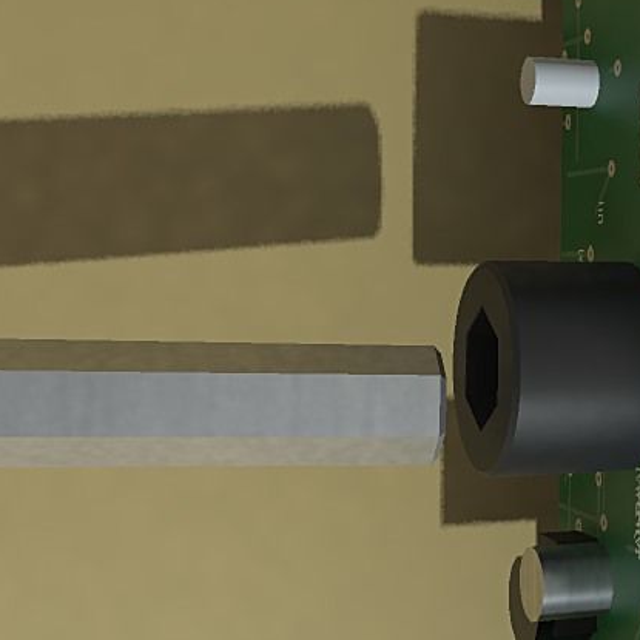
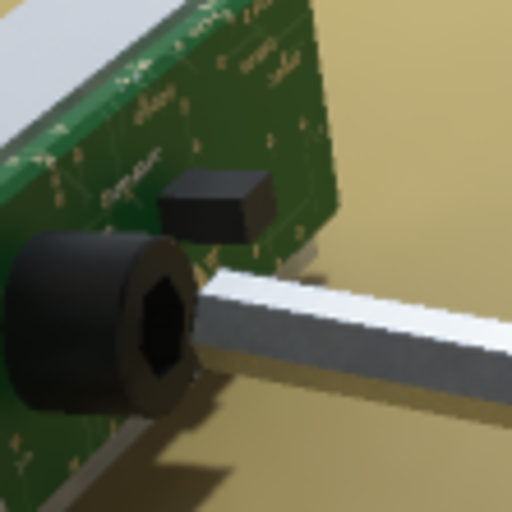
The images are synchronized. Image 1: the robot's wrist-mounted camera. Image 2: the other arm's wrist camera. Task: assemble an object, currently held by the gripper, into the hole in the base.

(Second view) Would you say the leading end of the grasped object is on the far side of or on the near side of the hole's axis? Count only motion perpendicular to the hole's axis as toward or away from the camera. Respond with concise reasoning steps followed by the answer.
The second view: tip at [207, 318], hole at [162, 327]
The first view: tip at [439, 405], hole at [481, 368]
Let g be the gap along the axis, d the offset away from the second view's camera, and s the offset downward in the second view
s ≈ -0.9 mm
In the second view it looks 3.7 mm out along the axis: 0.89 g + 0.45 d = 3.7
In the first view it looks 2.5 mm across the axis (down is positive): 0.87 d - 0.49 s = 2.5
Solving: g = 3.0 mm, d = 2.4 mm
Answer: far side
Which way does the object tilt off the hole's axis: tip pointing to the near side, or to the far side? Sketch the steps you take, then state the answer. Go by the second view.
If it were straight, the object would be seen about 64° from end-on
It's seen about 66° from end-on
Its back end leans 66 - 64 = 2° to the far side, so its tip points to the near side
Answer: near side
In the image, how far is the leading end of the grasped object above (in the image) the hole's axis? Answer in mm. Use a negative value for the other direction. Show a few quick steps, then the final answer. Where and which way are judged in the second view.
Tip at [207, 318], hole at [162, 327]
Gap along the axis ≈ 2.9 mm
Pushed straight in, it lands at [175, 316]
Its miss has a component of 11.1 px toward the top of the picture
Scale that way ≈ 12.08 px/mm
Offset = 11.1 / 12.08 = 0.9 mm
Answer: +0.9
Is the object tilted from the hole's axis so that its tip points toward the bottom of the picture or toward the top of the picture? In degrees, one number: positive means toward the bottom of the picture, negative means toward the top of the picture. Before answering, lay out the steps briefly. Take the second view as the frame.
Tip at [207, 318]
20 mm back along its center line: [429, 361]
If it were straight, that would be at [430, 328]
The difference has a component of 32.9 px toward the bottom of the picture
At about 12.4 px/mm, that's 32.9 / 12.4 = 2.7 mm
Its back end leans asin(2.7 / 20) = 8° that way, so its tip points toward the top of the picture
Answer: -8
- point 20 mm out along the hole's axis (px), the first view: [185, 375]
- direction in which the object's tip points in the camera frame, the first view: [0.95, 0.04, 0.30]
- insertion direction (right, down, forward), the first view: [0.91, 0.02, 0.42]
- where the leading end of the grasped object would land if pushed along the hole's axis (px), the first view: [480, 404]
